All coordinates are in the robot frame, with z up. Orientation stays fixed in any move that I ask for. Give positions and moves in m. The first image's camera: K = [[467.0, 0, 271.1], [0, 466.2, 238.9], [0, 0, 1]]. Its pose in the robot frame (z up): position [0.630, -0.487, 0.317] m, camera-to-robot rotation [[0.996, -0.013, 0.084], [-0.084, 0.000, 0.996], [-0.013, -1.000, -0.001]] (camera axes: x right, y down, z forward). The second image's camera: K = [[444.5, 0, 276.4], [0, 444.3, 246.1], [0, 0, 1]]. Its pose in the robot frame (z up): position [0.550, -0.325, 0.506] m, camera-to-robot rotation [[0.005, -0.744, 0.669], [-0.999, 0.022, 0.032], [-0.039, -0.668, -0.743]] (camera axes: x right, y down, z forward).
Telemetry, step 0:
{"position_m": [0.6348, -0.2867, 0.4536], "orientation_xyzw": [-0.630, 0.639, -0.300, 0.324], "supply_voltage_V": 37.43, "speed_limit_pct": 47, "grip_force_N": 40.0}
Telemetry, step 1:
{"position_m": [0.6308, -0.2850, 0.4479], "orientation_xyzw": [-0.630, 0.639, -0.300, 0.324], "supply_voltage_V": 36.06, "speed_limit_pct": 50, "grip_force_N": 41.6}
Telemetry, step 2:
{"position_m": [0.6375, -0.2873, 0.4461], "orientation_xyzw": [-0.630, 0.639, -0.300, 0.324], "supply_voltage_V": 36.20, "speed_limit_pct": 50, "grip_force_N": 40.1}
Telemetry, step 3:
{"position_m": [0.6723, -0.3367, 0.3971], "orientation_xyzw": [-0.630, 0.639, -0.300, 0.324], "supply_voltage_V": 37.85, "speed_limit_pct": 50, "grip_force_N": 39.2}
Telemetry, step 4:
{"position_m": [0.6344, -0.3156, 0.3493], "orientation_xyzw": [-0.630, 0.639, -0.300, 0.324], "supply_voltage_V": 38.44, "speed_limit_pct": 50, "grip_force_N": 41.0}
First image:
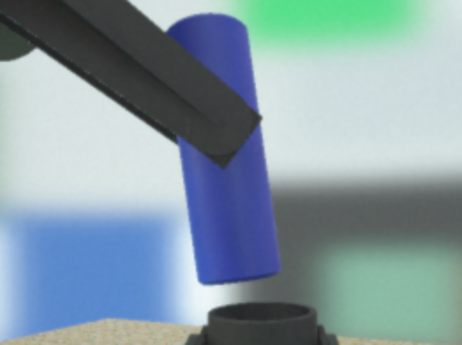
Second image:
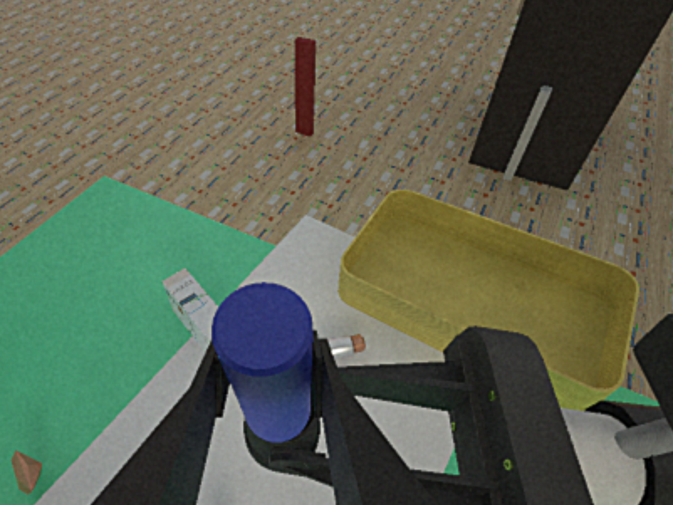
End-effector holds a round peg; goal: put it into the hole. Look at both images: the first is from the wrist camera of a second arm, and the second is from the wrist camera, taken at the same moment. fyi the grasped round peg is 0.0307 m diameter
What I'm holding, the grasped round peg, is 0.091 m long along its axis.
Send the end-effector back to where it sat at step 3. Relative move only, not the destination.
[0.0379, -0.0211, 0.0478]
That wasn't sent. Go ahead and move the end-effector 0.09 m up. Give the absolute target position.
[0.6344, -0.3156, 0.4393]
